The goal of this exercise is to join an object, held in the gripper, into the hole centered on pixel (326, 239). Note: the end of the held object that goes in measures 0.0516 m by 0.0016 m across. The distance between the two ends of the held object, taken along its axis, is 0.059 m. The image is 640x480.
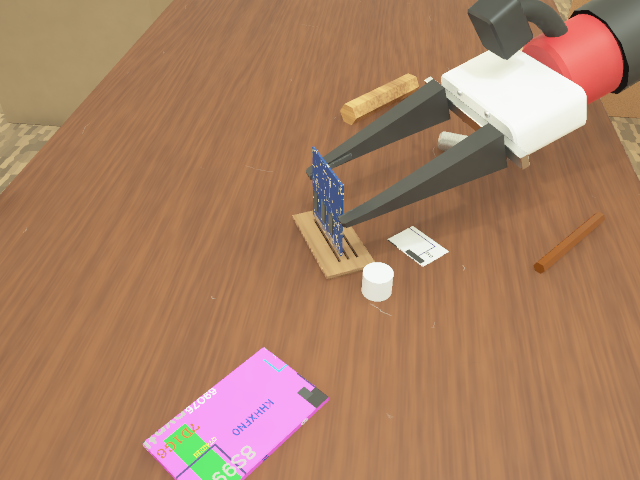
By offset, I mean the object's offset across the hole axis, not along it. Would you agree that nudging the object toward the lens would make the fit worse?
Yes
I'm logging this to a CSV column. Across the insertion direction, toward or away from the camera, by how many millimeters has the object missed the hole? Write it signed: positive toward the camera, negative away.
5.2
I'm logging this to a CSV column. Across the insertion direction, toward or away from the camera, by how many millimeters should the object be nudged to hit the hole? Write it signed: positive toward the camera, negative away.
-5.2
